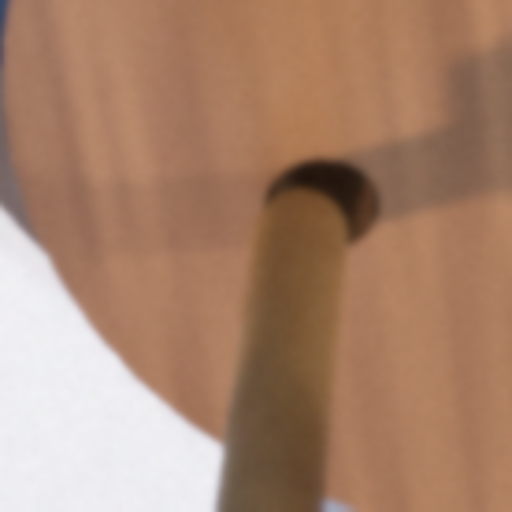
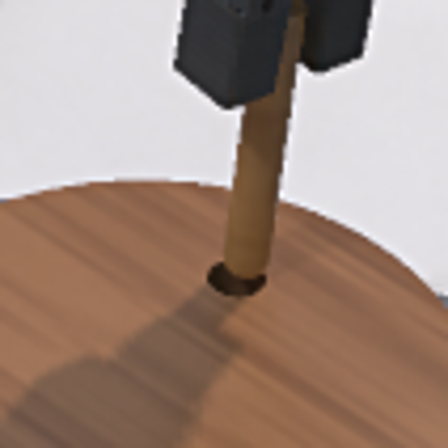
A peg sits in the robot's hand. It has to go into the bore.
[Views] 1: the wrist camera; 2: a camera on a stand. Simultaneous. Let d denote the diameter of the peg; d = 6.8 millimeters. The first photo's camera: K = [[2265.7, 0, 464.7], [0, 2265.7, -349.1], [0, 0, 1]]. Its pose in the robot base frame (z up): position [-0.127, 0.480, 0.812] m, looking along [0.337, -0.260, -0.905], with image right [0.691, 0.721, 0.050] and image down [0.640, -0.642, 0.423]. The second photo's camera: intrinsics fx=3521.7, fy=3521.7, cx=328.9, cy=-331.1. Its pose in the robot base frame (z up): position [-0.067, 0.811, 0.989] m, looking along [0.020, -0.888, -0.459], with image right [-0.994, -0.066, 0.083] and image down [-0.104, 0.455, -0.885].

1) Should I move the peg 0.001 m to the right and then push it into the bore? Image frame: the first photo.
Not yet. Tilt the peg's tail end 3° to the right, pivoting on its tip. Then make that move, and slide it straight in.
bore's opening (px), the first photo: [322, 205]
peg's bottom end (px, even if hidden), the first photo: [303, 207]
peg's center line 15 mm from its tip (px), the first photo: [287, 352]
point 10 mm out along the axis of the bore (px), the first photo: [321, 298]
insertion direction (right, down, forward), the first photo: [-0.05, -0.42, 0.90]
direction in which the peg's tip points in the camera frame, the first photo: [0.01, -0.42, 0.91]
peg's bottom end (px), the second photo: [243, 274]
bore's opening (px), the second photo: [236, 278]
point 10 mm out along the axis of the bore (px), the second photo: [241, 221]
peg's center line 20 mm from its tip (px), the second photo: [260, 157]
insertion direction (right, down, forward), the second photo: [-0.08, 0.88, 0.46]
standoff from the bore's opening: 0.000 m
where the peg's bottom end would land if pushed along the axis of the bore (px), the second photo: [243, 275]
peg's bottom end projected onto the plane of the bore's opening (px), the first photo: [303, 206]
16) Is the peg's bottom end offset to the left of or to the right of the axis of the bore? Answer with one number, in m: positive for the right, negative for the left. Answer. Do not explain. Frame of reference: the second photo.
0.001
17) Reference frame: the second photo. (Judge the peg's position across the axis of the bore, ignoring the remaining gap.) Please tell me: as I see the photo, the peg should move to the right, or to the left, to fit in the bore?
To the left
